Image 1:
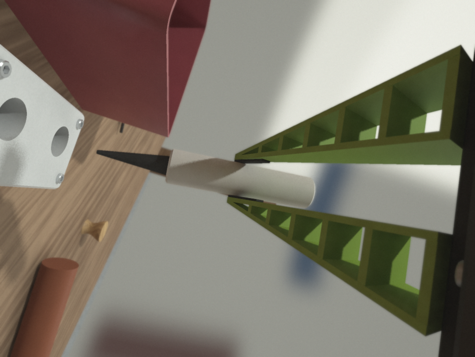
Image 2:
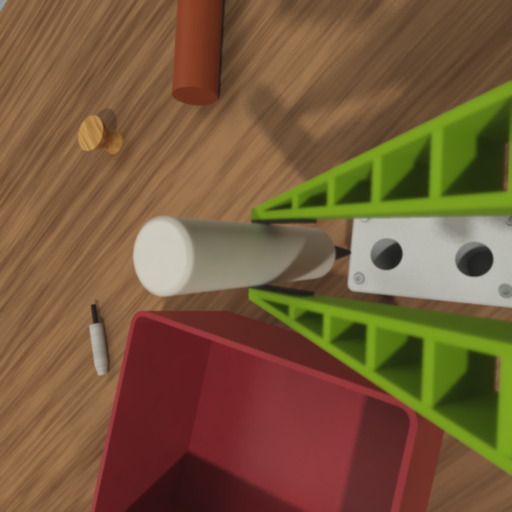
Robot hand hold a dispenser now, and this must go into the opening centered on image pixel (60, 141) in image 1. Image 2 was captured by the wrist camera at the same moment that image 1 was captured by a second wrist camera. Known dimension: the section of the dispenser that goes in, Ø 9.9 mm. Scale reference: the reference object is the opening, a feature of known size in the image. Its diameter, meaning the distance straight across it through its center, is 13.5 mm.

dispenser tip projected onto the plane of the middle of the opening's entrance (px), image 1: [72, 144]
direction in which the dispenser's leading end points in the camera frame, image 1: [-0.96, -0.19, -0.20]
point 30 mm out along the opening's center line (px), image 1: [131, 163]
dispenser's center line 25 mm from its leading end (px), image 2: [323, 253]
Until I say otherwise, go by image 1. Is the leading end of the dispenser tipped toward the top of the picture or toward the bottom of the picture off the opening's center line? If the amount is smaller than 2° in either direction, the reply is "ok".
down
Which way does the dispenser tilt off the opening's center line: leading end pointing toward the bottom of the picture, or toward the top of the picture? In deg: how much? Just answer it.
6.3° down
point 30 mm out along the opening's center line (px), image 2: [363, 245]
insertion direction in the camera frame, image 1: [-0.94, -0.29, -0.17]
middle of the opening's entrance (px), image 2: [386, 254]
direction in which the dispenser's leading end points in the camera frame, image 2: [0.53, -0.01, 0.85]
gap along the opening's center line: 11.2 mm
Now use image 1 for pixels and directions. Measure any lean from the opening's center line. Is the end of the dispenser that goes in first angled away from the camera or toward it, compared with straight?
toward
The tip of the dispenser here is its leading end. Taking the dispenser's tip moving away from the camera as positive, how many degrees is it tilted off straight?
-1.6°
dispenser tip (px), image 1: [97, 151]
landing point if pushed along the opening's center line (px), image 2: [358, 255]
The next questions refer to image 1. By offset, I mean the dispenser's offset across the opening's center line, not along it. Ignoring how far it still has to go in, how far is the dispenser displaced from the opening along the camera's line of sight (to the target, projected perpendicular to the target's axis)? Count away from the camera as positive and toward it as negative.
+12.1 mm
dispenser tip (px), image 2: [349, 252]
